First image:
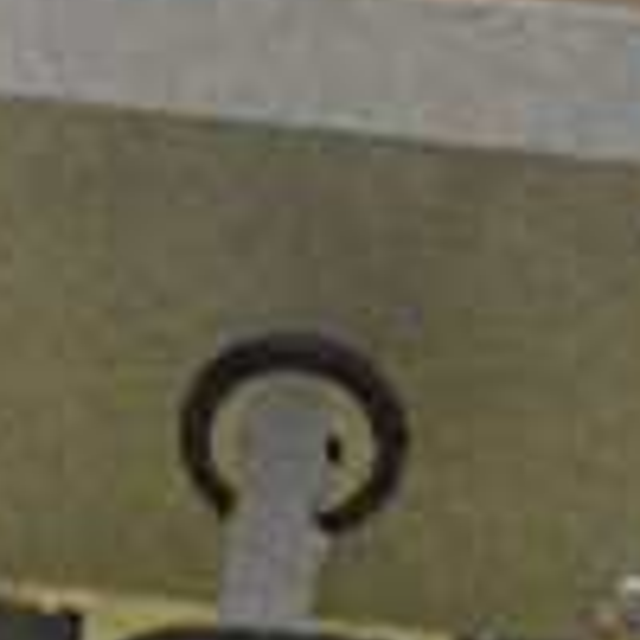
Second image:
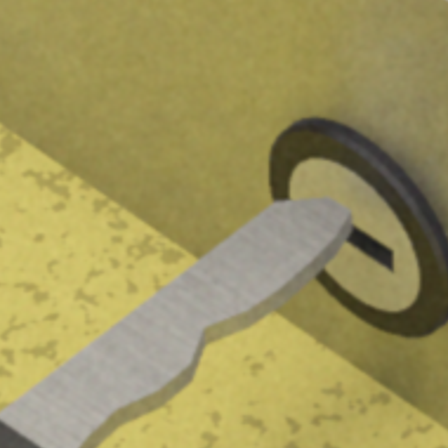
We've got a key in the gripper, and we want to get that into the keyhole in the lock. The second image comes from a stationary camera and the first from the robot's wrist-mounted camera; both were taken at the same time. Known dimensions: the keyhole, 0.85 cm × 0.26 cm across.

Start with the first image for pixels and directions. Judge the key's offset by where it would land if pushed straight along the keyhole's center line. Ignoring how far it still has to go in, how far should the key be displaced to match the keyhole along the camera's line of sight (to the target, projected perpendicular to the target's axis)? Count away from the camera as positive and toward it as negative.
+3.9 mm

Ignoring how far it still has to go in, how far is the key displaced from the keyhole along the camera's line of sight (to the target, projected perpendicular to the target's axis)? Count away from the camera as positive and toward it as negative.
-3.9 mm

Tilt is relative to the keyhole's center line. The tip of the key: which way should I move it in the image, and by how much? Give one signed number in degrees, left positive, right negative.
-2°

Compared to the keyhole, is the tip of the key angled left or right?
Left.
